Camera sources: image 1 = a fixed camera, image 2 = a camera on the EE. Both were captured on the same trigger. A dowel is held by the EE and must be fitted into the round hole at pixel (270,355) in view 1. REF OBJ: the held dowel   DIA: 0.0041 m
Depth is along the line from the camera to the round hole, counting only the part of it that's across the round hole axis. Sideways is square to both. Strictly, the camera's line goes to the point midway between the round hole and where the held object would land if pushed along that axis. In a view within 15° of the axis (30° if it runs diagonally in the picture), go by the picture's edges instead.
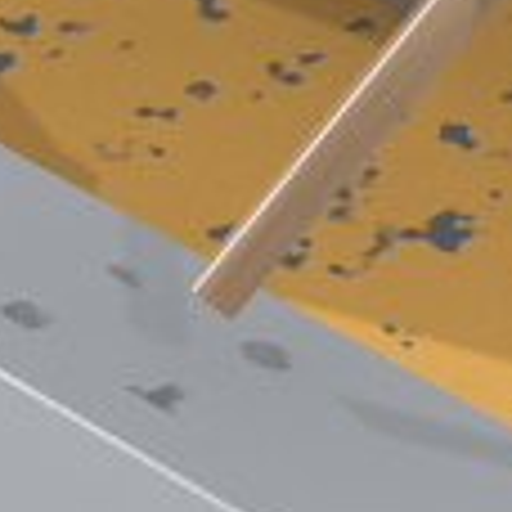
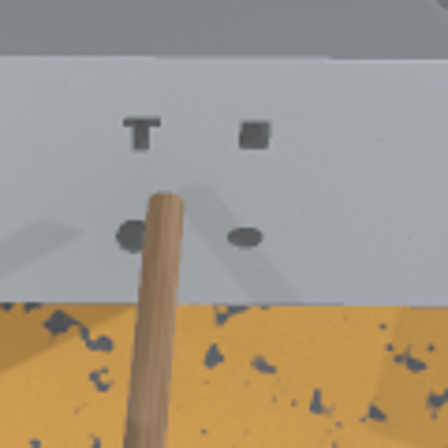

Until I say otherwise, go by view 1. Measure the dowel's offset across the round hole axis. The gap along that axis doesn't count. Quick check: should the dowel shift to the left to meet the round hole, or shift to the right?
It should shift to the right.
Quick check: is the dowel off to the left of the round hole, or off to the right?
It's off to the left.
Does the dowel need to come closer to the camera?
No.
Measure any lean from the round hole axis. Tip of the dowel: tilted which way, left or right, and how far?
23° to the left
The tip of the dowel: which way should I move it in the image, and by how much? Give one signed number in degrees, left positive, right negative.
-23°
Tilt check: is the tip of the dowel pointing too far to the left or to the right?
left
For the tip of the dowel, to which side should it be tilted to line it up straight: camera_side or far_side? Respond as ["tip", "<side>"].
["tip", "far_side"]
